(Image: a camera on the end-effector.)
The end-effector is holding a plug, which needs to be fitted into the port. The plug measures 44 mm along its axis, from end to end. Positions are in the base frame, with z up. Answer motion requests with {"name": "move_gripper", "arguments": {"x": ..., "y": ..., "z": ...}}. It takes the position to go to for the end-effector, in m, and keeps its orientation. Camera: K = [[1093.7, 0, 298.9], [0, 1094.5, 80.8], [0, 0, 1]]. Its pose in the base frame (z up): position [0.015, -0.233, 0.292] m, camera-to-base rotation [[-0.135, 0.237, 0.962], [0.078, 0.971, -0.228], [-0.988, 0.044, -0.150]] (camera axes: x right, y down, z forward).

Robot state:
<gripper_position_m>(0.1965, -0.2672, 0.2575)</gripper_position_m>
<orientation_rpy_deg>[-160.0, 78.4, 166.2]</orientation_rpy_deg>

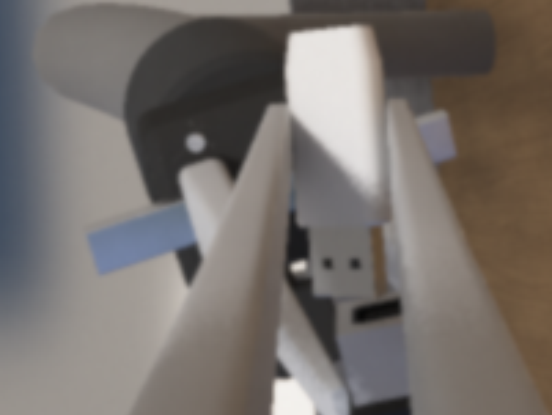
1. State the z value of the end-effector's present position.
0.2575 m
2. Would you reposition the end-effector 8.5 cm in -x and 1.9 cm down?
{"name": "move_gripper", "arguments": {"x": 0.1115, "y": -0.2672, "z": 0.2385}}
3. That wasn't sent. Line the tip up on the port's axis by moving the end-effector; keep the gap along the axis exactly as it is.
{"name": "move_gripper", "arguments": {"x": 0.1963, "y": -0.2688, "z": 0.2512}}
